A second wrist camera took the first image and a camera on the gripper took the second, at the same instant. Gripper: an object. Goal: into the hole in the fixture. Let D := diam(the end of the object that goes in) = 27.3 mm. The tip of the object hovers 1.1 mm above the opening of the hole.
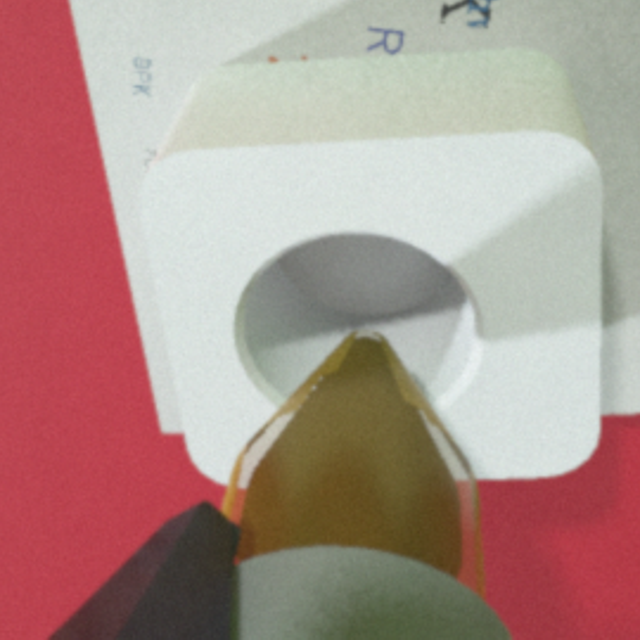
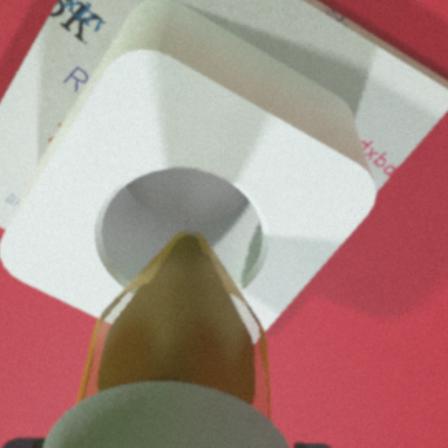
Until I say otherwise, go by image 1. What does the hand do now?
It's lined up and straight, so push it straight in.
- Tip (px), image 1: (365, 350)
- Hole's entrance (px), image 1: (358, 337)
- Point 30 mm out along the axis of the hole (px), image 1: (342, 522)
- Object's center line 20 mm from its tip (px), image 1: (356, 467)
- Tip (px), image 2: (189, 244)
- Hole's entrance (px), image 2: (181, 240)
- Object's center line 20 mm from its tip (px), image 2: (182, 326)
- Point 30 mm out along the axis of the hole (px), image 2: (166, 371)
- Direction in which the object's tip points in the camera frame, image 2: [0.03, -0.40, 0.92]
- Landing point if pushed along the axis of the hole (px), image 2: (190, 240)
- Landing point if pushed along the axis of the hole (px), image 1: (366, 345)
